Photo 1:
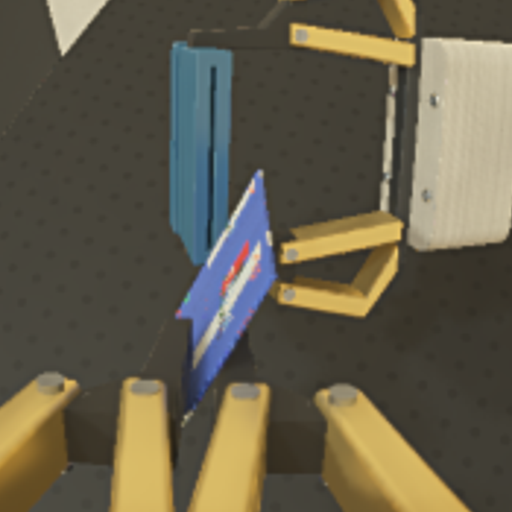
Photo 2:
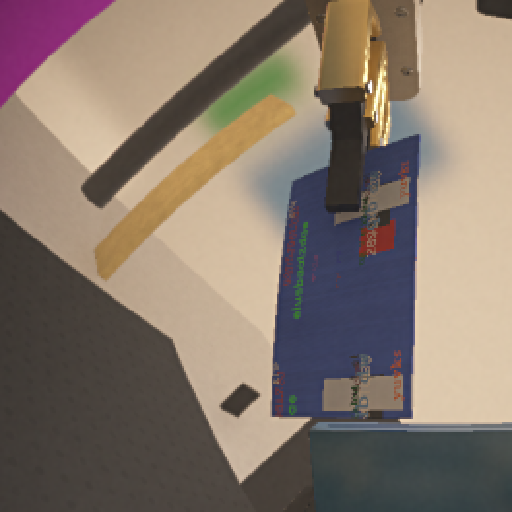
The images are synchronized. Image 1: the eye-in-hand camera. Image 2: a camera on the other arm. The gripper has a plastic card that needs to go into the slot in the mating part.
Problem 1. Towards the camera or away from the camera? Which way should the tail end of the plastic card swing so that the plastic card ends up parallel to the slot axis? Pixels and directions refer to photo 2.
towards
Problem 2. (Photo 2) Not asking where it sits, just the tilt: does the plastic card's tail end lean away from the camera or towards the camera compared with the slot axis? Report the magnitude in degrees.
away, 13 deg
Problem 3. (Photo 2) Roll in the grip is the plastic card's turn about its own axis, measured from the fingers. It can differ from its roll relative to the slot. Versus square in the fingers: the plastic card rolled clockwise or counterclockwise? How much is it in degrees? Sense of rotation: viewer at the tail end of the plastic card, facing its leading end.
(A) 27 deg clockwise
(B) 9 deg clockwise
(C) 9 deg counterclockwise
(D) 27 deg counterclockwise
A
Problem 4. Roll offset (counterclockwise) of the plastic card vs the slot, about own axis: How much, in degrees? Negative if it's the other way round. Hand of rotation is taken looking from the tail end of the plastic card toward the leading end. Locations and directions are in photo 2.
-27
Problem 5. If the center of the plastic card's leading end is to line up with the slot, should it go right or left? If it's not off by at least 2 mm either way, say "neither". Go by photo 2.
right
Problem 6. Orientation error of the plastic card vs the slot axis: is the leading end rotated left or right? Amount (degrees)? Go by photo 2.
left, 3 deg
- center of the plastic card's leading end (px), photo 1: (215, 248)
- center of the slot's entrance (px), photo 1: (212, 161)
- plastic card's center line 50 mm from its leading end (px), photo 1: (207, 318)
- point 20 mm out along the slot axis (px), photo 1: (226, 176)
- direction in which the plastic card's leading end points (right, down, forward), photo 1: [0.00, -0.18, 0.98]
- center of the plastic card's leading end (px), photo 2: (332, 417)
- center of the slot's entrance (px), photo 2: (420, 426)
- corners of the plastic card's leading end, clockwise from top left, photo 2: (273, 416), (406, 418), (408, 418), (275, 417)
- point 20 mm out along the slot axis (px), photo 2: (419, 356)
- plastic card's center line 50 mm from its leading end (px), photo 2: (340, 253)
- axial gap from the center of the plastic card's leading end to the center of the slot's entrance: 2.7 mm
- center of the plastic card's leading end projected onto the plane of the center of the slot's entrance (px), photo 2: (332, 426)
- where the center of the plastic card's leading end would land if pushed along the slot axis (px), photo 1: (214, 245)
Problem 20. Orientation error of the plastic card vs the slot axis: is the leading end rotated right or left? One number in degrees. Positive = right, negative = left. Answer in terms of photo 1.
13
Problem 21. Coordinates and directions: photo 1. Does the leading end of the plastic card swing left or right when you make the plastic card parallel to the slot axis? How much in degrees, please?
left, 13 deg
